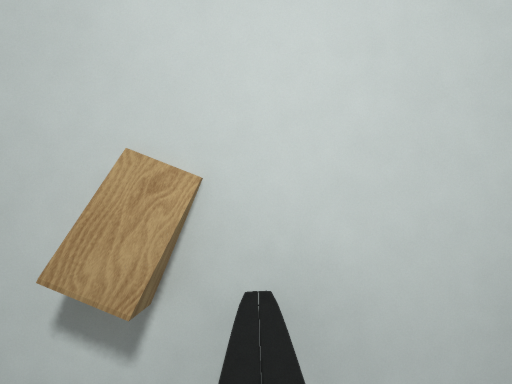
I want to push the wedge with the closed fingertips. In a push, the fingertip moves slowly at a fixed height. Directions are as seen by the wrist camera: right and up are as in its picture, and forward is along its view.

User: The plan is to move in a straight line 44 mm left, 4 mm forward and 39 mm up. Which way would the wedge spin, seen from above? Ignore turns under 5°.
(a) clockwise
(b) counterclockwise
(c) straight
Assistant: b

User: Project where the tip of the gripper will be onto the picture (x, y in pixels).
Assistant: [163, 207]

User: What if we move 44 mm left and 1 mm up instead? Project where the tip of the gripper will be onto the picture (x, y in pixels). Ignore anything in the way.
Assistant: [160, 291]

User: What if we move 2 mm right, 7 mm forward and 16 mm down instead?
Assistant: [261, 322]
